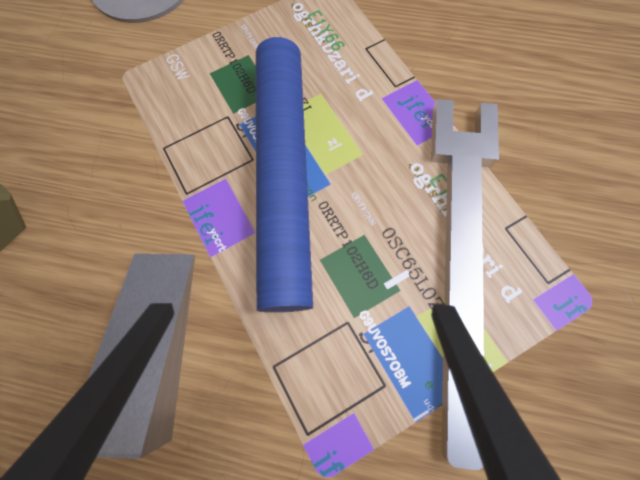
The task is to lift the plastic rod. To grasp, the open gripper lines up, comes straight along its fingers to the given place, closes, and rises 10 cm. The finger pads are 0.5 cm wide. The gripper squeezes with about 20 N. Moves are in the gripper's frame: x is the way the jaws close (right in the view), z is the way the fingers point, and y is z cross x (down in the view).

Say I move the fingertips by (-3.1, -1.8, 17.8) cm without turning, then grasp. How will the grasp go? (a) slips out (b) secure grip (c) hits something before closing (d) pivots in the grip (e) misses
b

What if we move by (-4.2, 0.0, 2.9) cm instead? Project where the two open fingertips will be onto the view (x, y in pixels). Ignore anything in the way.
(99, 262) and (308, 262)

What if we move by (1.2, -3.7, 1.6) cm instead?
(205, 185) and (473, 184)

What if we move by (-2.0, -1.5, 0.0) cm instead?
(101, 270) and (373, 271)
